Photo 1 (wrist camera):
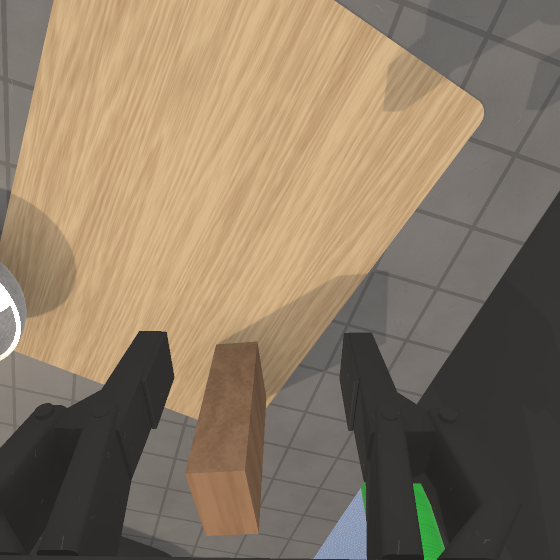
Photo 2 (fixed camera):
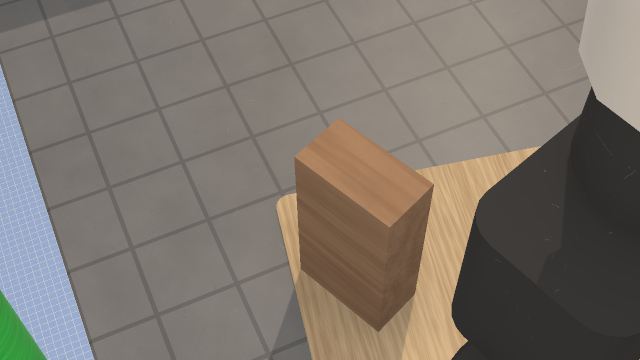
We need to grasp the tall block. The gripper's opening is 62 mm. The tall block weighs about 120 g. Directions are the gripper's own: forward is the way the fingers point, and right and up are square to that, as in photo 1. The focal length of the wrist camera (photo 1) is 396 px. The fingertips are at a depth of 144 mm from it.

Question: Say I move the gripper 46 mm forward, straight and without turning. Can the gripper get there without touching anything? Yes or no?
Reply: Yes
